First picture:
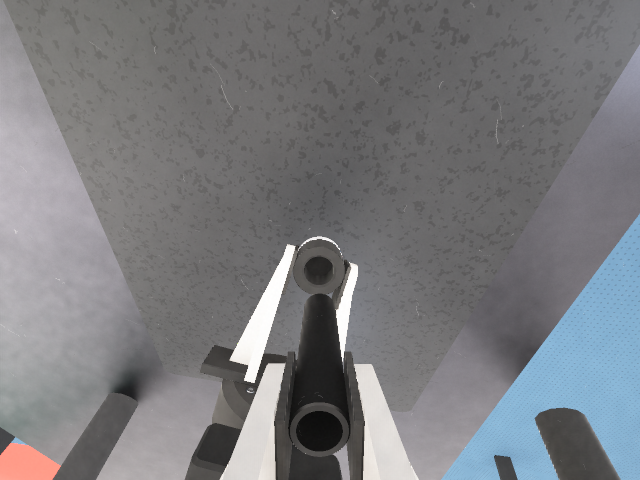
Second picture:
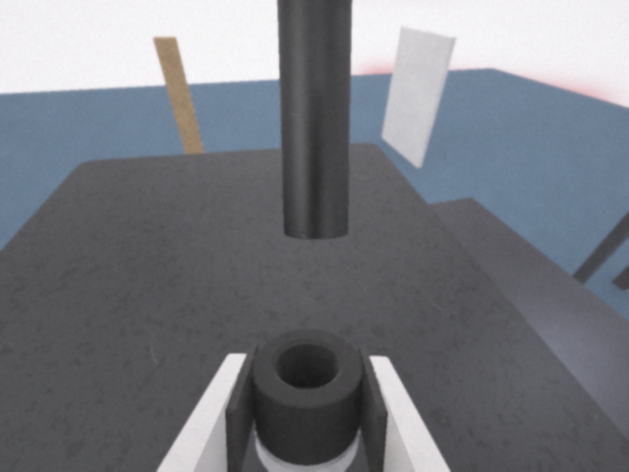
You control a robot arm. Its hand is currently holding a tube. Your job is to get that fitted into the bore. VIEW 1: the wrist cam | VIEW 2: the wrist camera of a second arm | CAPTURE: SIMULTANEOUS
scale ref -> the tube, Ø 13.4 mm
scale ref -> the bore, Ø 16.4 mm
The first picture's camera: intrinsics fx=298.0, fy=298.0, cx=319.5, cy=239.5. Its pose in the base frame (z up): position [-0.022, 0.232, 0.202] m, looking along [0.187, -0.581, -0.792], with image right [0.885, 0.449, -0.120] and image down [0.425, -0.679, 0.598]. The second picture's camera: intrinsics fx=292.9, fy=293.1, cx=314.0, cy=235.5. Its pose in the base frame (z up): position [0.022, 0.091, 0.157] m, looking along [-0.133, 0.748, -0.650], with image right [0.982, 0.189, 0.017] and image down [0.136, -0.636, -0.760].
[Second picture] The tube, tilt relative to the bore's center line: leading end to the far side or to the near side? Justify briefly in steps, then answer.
Leading end at (315, 232)
30 mm back along its center line: (315, 75)
If it were straight, that would be at (317, 72)
The difference has a component of 2.4 px to the far side
At about 1.35 px/mm, that's 2.4 / 1.35 = 1.8 mm
Its tail end leans asin(1.8 / 30) = 3° that way, so its leading end points to the near side
Answer: near side
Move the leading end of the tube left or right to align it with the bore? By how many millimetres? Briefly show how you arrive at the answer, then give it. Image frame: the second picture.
Leading end at (315, 232), bore at (307, 360)
Gap along the axis ≈ 35.1 mm
Pushed straight in, it lands at (314, 370)
Its miss has a component of 7.0 px right
Scale that way ≈ 4.0 px/mm
Offset = 7.0 / 4.0 = 1.8 mm
Answer: 1.8 mm left
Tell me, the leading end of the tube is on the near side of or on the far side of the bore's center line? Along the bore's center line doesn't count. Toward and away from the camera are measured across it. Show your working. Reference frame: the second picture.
The second picture: leading end at (315, 232), bore at (307, 360)
The first picture: leading end at (319, 308), bore at (318, 271)
Let g be the gap along the axis, d the offset away from the second picture's camera, and s the offset to the right in the second picture
s ≈ 1.7 mm
In the second picture it looks 24.8 mm out along the axis: 0.77 g + 0.63 d - 0.01 s = 24.8
In the first picture it looks 15.6 mm out along the axis: 0.34 g - 0.9 d + 0.26 s = 15.6
Solving: g = 35.1 mm, d = -3.6 mm
Answer: near side
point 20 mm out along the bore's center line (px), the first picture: (318, 286)
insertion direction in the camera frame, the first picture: [0.00, -0.24, 0.97]
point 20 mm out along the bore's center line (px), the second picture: (307, 289)
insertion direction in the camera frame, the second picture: [-0.01, 0.96, 0.28]
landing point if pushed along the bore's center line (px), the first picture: (320, 278)
